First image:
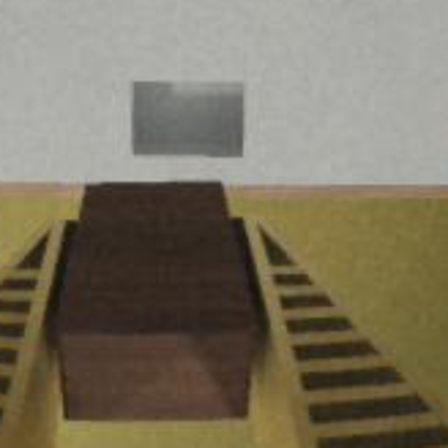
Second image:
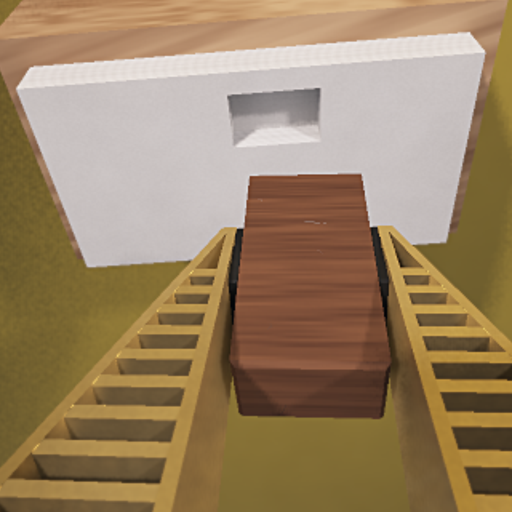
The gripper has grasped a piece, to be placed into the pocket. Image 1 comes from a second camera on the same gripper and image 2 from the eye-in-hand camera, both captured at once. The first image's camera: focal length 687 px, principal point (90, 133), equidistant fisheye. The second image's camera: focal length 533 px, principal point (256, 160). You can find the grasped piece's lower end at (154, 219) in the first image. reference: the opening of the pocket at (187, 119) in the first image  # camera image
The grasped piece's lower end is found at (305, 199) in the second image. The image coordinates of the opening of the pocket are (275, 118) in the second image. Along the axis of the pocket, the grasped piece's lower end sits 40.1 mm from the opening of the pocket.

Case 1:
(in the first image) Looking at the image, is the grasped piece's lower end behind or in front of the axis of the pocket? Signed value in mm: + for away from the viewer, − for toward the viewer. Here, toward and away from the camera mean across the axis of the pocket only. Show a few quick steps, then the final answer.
The first image: leading end at (154, 219), pocket at (187, 119)
The second image: leading end at (305, 199), pocket at (275, 118)
Let g be the gap along the axis, d the offset away from the first image's camera, and s the offset to the right in the first image
s ≈ -3.5 mm
In the first image it looks 17.4 mm out along the axis: 0.29 g + 0.96 d + 0.04 s = 17.4
In the second image it looks 17.4 mm out along the axis: 0.55 g - 0.82 d - 0.15 s = 17.4
Solving: g = 39.9 mm, d = 6.2 mm
=> +6.2
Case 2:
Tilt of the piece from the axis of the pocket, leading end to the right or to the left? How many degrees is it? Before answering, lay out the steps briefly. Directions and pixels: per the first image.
Leading end at (154, 219)
30 mm back along its center line: (155, 318)
If it were straight, that would be at (136, 315)
The difference has a component of 19.7 px to the right
At about 7.7 px/mm, that's 19.7 / 7.7 = 2.6 mm
Its tail end leans asin(2.6 / 30) = 5° that way, so its leading end points to the left
=> Left, 5 deg
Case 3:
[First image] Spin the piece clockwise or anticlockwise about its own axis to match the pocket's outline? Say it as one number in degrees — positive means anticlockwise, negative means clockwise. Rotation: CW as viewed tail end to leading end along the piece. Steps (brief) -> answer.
Across its leading end, its midline runs from (93, 220) to (215, 218)
Matched to the pocket, that would run from (93, 220) to (215, 218)
So it's rolled about 0°
=> 0
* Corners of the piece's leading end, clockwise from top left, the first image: (91, 185), (216, 182), (214, 252), (94, 254)
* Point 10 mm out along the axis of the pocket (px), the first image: (186, 133)
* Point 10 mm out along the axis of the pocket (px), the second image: (277, 140)
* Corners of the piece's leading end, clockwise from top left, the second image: (253, 176), (357, 174), (354, 221), (258, 223)
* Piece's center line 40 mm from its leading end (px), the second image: (309, 376)
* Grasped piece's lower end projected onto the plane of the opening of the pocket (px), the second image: (290, 99)
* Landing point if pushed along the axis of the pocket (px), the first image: (168, 143)
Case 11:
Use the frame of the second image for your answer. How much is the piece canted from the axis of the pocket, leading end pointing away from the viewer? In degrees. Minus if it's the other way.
+1
